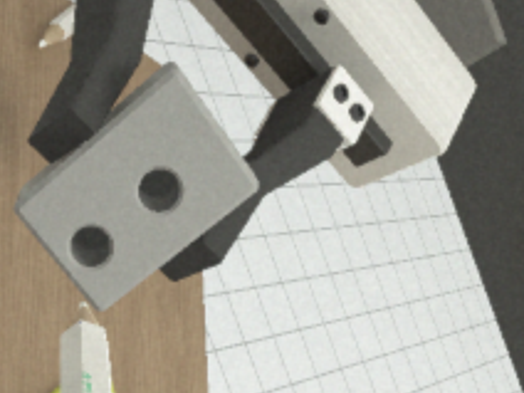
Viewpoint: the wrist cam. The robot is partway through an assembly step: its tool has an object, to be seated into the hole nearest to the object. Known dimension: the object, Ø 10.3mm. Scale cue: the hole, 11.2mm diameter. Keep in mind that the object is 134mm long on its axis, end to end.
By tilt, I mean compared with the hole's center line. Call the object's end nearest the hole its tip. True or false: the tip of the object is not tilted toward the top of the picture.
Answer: False

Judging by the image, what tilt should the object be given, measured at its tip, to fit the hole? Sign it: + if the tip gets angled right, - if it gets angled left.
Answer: 2°

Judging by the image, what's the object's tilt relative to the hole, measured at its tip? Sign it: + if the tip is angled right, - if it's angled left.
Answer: -2°

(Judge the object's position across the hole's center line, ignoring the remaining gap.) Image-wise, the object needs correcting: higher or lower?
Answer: Lower
